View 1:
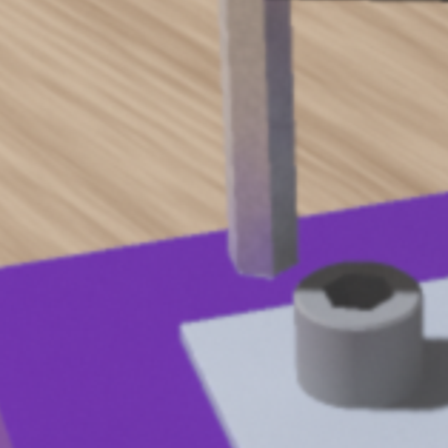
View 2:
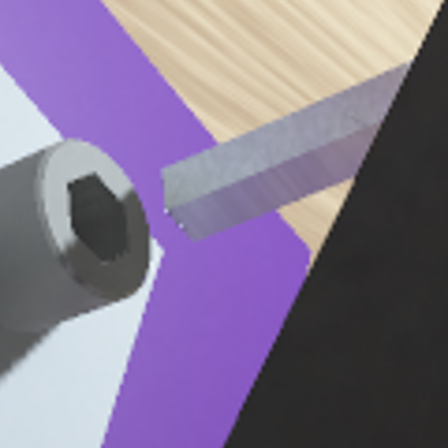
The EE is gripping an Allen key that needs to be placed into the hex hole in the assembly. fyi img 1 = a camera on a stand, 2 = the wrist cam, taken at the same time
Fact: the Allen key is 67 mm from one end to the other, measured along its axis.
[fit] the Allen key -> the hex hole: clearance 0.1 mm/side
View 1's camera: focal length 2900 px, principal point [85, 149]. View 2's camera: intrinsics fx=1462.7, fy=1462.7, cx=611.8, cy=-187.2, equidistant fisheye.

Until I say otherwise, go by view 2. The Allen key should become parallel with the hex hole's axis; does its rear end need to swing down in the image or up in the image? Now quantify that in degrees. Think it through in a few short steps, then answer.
Tip at [185, 202]
10 mm back along its center line: [281, 162]
If it were straight, that would be at [281, 162]
The difference has a component of 0.0 px down in the image
At about 12.56 px/mm, that's 0.0 / 12.56 = 0.0 mm
Its rear end leans asin(0.0 / 10) = 0° that way
=> 0 degrees
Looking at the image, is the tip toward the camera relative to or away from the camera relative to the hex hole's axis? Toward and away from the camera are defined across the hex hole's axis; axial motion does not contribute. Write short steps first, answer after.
View 2: tip at [185, 202], hex hole at [98, 217]
View 1: tip at [264, 262], hex hole at [358, 292]
Let g be the gap along the axis, d the offset away from view 2's camera, and s the offset downward in view 2
s ≈ 1.5 mm
In view 2 it looks 7.2 mm out along the axis: 0.8 g + 0.6 d = 7.2
In view 1 it looks -9.6 mm across the axis (right is positive): -0.97 d + 0.25 s = -9.6
Solving: g = 1.3 mm, d = 10.3 mm
=> away
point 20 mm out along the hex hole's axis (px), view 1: [354, 120]
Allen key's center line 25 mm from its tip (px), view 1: [256, 47]
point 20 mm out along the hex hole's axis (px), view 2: [305, 129]
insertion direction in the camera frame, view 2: [-0.88, 0.43, 0.20]
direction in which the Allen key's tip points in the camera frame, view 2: [-0.88, 0.43, 0.20]
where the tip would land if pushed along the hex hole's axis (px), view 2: [173, 207]
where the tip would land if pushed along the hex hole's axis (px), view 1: [264, 272]
